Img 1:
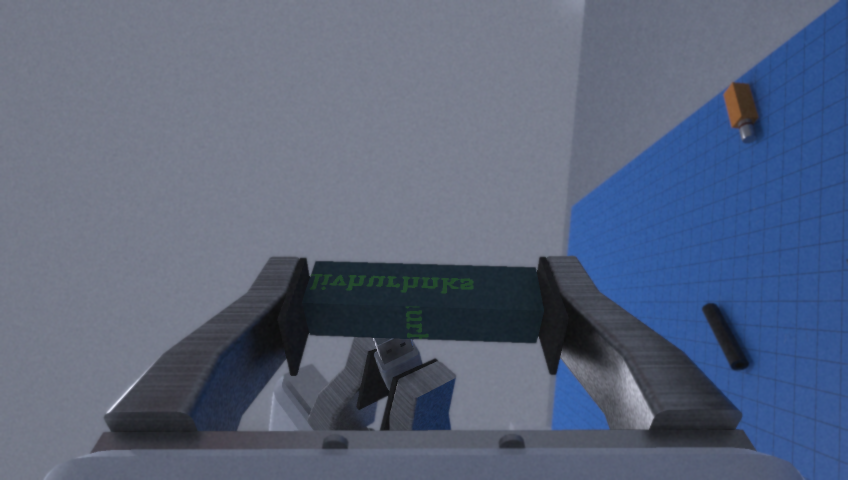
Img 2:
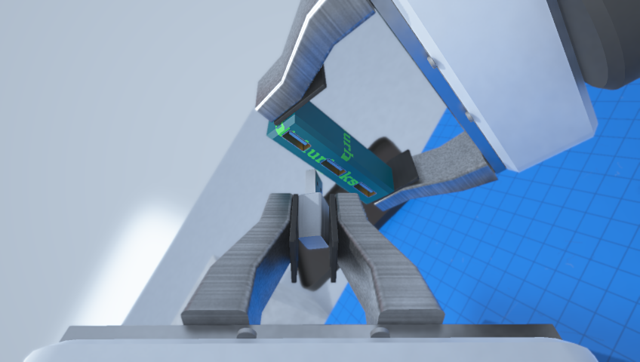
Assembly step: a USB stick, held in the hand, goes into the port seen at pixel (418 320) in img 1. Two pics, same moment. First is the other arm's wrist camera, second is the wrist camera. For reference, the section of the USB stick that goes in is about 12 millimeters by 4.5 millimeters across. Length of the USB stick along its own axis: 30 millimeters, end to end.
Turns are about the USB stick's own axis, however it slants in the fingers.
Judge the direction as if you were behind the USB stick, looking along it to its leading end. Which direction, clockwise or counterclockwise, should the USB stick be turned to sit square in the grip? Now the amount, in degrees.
clockwise, 16 degrees

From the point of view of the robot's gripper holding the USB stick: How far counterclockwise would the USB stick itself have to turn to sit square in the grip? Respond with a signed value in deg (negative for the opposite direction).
-16

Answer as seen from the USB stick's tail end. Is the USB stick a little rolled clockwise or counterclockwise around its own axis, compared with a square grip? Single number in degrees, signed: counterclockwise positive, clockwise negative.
16

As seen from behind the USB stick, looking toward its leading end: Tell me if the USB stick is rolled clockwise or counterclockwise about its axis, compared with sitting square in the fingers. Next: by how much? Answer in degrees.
counterclockwise, 16 degrees
